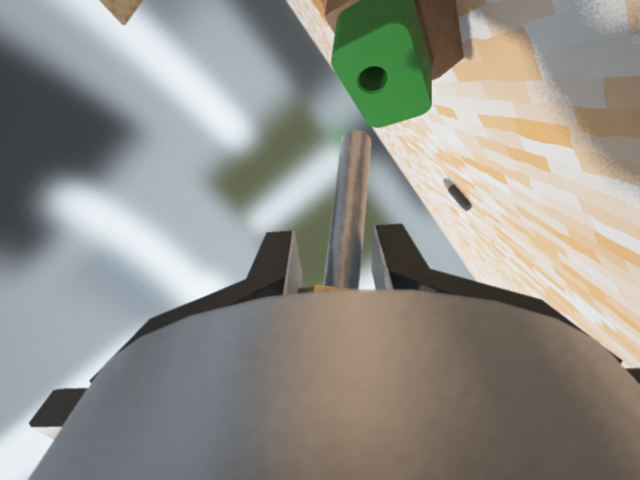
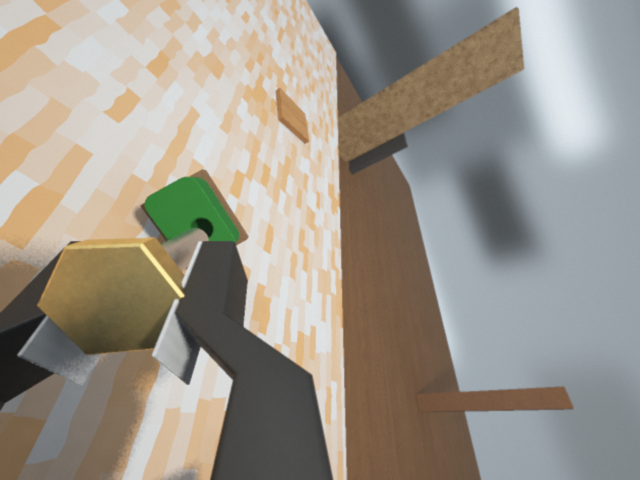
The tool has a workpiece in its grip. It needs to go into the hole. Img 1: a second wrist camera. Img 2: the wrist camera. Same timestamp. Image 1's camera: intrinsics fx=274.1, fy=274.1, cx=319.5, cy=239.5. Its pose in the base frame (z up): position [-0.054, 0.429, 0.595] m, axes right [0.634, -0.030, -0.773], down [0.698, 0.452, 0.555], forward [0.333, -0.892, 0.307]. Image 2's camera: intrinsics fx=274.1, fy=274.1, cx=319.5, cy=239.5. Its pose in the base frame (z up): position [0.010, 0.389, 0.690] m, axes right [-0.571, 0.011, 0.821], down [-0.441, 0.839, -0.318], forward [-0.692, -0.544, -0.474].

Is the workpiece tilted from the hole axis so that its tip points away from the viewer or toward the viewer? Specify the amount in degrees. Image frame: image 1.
0°

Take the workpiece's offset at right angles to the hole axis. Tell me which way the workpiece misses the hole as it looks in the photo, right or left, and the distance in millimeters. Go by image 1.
Left, 4.3 millimeters

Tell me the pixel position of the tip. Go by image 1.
(356, 138)

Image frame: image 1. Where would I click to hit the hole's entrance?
(373, 80)

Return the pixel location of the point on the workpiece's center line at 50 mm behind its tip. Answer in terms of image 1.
(341, 280)

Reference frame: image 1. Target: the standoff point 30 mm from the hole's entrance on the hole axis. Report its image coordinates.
(368, 147)

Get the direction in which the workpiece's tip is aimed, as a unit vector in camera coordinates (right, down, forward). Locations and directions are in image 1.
[0.12, -0.95, 0.29]

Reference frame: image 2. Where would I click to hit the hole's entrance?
(201, 229)

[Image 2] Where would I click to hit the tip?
(195, 240)

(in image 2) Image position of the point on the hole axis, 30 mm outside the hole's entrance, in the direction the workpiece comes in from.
(181, 241)

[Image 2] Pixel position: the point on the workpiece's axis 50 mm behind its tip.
(138, 282)

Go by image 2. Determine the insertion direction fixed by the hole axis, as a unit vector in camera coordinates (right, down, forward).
[-0.16, -0.20, 0.97]

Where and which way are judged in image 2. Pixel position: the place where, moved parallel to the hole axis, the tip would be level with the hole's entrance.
(210, 229)

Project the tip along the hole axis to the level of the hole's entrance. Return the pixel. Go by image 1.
(361, 79)
